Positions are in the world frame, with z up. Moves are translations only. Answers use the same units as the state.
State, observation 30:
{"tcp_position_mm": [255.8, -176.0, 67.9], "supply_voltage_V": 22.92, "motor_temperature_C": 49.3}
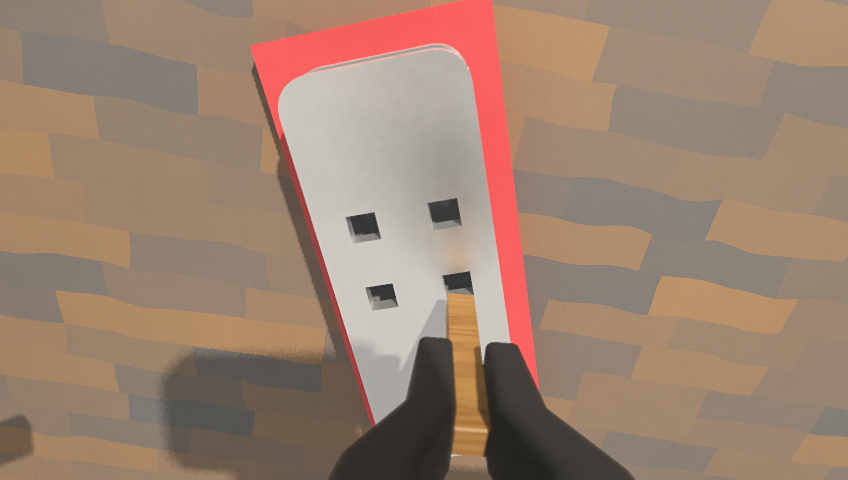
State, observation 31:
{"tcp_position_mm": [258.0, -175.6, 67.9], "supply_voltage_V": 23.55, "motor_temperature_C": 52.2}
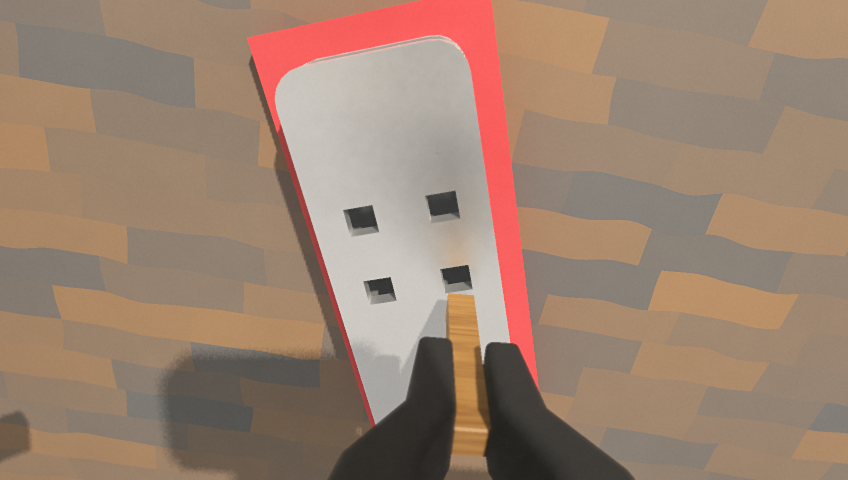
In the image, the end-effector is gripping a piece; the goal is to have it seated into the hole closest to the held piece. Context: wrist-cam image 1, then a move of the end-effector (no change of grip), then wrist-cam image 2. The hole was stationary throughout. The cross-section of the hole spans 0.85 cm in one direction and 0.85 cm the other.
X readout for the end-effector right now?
258.0 mm
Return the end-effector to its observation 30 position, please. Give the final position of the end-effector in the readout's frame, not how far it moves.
[255.8, -176.0, 67.9]
